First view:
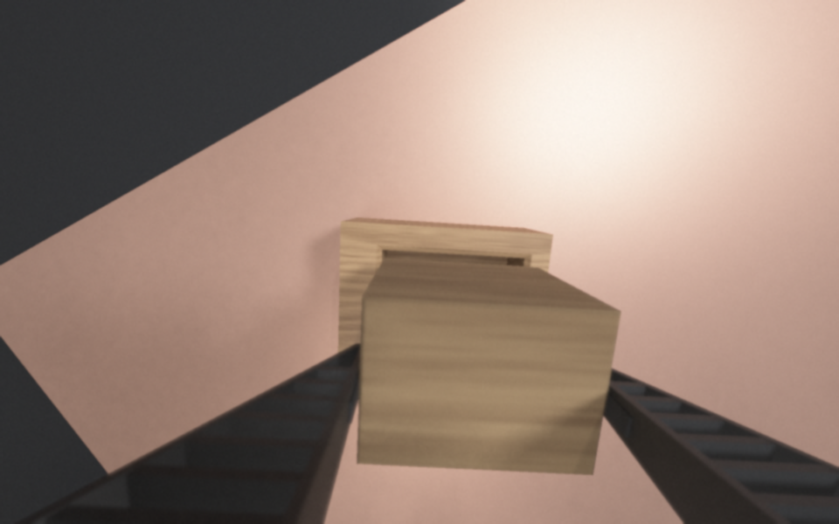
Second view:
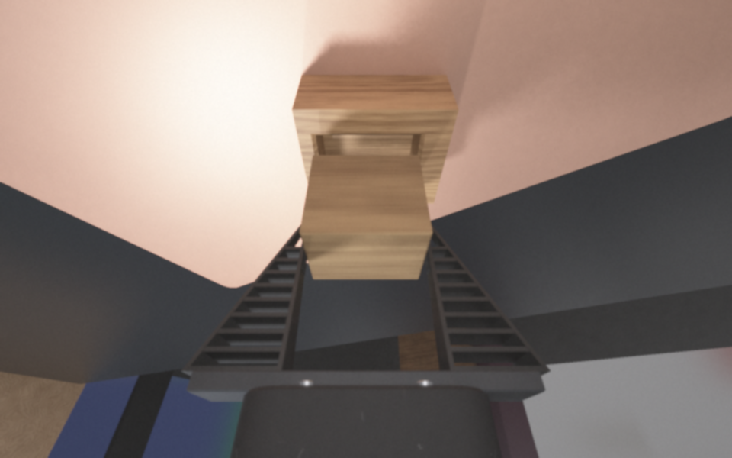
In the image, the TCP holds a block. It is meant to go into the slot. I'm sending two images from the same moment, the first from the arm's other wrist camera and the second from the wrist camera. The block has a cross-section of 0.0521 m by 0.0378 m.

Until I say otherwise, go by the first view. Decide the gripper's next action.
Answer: Shift the block 1.2 mm to the left. Then slide it straight in.
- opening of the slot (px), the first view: (450, 305)
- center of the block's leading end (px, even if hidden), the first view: (456, 315)
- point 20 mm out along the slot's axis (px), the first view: (456, 324)
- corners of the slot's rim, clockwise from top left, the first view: (381, 250), (526, 258), (514, 358), (377, 350)
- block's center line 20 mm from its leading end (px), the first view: (464, 338)
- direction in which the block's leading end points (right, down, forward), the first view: [-0.01, -0.17, 0.98]
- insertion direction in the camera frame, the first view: [-0.01, -0.17, 0.98]
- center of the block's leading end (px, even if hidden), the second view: (366, 182)
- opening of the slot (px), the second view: (367, 167)
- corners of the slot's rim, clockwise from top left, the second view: (315, 137), (421, 137), (411, 192), (323, 192)
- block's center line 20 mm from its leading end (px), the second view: (366, 210)
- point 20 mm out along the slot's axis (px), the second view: (368, 192)
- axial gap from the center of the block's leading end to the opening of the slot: 12.2 mm
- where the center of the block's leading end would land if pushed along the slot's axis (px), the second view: (366, 168)
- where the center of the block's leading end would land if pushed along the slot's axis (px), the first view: (453, 305)
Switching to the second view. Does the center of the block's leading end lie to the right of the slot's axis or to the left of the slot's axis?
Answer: left
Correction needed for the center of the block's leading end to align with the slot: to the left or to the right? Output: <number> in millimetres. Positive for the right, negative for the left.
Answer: 1.1
